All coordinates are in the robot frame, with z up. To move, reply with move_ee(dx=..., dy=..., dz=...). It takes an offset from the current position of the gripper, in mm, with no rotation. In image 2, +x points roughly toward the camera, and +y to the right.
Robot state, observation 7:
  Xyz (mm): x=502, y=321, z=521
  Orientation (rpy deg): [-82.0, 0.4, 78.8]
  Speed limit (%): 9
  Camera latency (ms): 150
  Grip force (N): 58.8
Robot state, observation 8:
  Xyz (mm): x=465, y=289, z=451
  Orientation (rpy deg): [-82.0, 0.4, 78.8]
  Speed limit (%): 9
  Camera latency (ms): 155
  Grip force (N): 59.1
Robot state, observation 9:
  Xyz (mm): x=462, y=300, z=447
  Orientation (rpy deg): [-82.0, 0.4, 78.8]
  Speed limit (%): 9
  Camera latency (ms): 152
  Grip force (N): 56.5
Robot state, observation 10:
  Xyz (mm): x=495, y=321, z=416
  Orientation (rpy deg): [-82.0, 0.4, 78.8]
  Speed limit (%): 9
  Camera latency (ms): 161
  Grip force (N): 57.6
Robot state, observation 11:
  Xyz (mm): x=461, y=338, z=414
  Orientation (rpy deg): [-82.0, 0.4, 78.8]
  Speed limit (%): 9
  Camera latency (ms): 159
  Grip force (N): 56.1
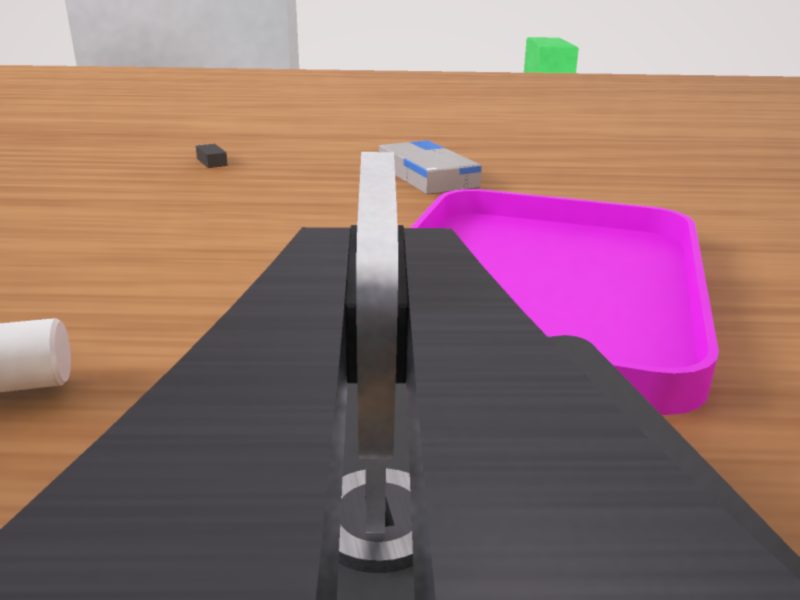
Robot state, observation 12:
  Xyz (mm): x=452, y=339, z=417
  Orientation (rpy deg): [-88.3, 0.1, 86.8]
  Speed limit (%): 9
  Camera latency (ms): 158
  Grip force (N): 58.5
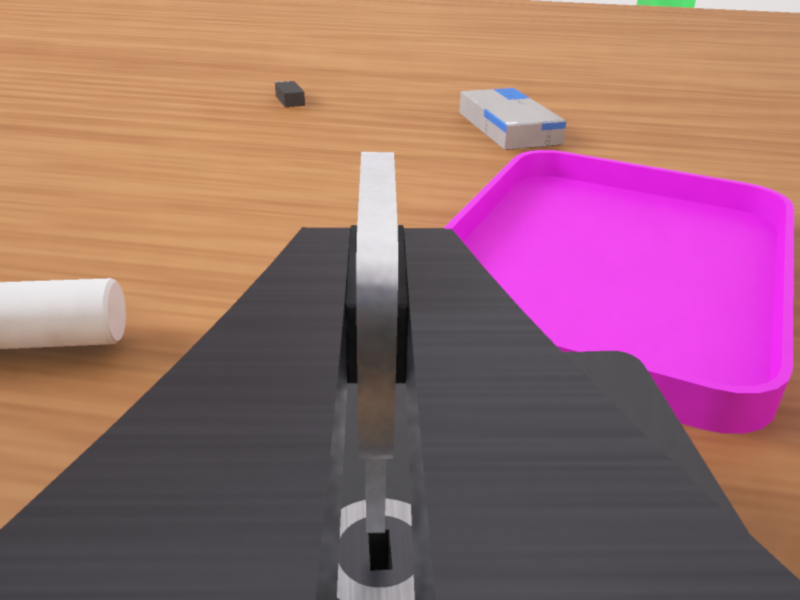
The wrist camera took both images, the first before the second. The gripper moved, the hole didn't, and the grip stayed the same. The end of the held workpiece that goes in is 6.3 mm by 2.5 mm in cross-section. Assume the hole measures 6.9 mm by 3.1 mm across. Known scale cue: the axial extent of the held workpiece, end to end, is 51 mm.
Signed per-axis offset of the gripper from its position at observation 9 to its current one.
x=-10, y=39, z=-30
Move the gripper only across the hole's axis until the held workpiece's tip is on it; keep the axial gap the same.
move_ee(dx=0, dy=1, dz=0)
